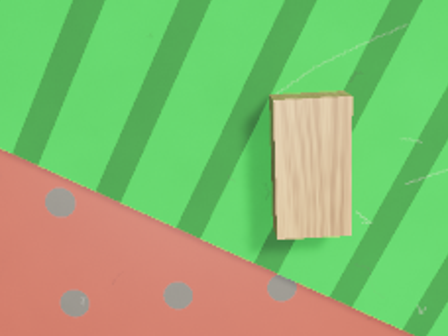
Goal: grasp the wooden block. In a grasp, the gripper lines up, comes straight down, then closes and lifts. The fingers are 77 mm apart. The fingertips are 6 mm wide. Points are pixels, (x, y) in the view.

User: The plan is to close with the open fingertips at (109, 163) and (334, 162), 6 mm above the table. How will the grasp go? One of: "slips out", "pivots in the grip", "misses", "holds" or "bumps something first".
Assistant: bumps something first
